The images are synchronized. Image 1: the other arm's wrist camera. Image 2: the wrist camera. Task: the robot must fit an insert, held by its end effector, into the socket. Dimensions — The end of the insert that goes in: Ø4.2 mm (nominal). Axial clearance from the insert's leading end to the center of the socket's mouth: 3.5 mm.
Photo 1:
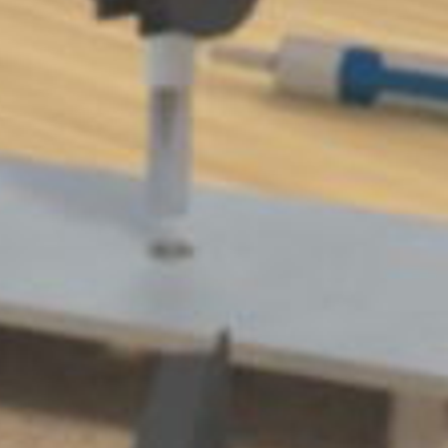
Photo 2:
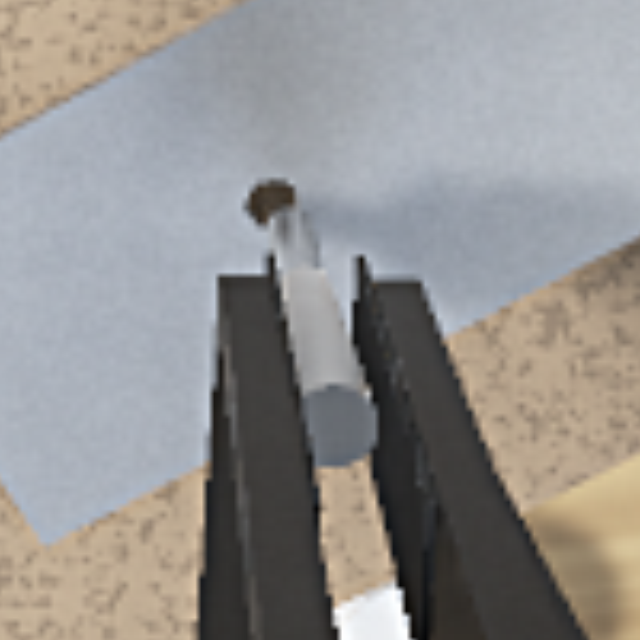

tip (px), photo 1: (168, 211)
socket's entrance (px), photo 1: (169, 250)
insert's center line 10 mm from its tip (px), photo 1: (170, 112)
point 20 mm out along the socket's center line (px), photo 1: (172, 50)
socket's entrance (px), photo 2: (273, 205)
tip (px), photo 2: (290, 228)
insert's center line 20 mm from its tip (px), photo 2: (312, 331)
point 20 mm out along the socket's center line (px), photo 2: (292, 303)
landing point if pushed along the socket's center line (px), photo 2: (286, 212)
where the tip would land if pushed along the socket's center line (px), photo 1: (168, 245)
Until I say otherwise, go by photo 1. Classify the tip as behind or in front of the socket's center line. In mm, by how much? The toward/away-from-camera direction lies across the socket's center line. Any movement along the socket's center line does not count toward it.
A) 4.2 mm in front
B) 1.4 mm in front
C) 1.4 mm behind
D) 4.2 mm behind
C
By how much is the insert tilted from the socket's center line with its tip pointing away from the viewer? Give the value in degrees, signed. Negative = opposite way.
0
